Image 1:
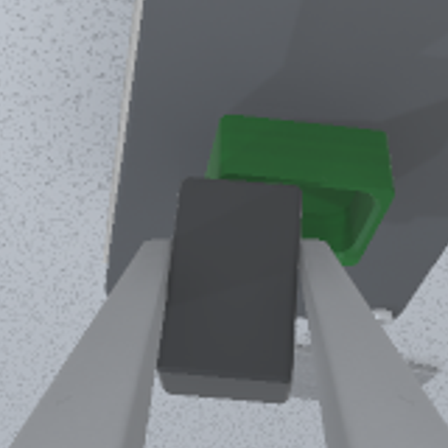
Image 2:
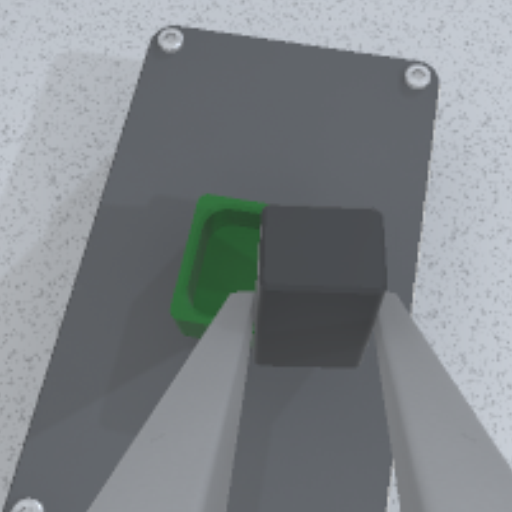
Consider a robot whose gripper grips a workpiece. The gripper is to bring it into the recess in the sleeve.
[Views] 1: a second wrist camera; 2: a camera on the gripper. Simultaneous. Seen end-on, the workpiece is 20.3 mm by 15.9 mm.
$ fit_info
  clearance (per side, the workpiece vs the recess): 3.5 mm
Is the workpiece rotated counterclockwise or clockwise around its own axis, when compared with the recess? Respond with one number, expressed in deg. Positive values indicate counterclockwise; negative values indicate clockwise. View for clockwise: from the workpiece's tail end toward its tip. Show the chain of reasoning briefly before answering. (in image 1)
Across its tip, its midline runs from (186,194) to (296,203)
Matched to the recess, that would run from (187,190) to (295,206)
So it's rolled about 10° counterclockwise
=> 10
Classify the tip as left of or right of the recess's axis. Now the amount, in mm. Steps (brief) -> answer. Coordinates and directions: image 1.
Tip at (241,198), recess at (293,223)
Gap along the axis ≈ 3.8 mm
Pushed straight in, it lands at (241,180)
Its miss has a component of 50.5 px left
Scale that way ≈ 5.59 px/mm
Offset = 50.5 / 5.59 = 9.0 mm
=> 9.0 mm left
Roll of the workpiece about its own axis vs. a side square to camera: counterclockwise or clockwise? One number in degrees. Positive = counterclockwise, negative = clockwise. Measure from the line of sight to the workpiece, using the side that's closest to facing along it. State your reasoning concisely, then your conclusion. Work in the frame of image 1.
Across its tip, its midline runs from (186,194) to (296,203)
Square to the camera, that would run from (186,193) to (296,203)
So it's rolled about 2° counterclockwise
=> 2
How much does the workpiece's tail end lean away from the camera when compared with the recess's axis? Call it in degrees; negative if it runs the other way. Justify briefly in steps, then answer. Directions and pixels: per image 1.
If it were straight, the workpiece would be seen about 56° from end-on
It's seen about 66° from end-on
Its tail end leans 66 - 56 = 10° farther from the camera, so its tip points closer to the camera
=> 10
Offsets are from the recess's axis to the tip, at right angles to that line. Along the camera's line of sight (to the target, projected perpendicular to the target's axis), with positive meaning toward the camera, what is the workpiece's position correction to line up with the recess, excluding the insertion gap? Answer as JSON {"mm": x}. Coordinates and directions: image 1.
{"mm": -14.3}
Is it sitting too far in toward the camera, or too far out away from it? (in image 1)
Too far in toward the camera
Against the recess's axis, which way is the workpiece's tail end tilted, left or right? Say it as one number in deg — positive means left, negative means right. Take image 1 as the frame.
5
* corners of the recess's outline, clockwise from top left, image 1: (231,180), (382,196), (348,260), (210,248)
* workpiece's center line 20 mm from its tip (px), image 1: (231,314)
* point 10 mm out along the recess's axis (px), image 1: (295,271)
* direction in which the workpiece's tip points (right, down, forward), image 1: [0.09, -0.86, 0.51]
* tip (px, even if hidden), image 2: (307,328)
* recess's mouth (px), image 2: (260,265)
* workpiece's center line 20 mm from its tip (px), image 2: (317,279)
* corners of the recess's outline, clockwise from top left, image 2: (207,203), (335,224), (317,332), (181,308)
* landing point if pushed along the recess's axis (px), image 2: (307,333)
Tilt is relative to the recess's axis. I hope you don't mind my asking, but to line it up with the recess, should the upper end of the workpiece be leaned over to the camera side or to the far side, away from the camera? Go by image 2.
Camera side
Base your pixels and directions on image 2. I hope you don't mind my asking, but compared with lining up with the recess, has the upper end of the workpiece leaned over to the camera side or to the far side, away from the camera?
Far side
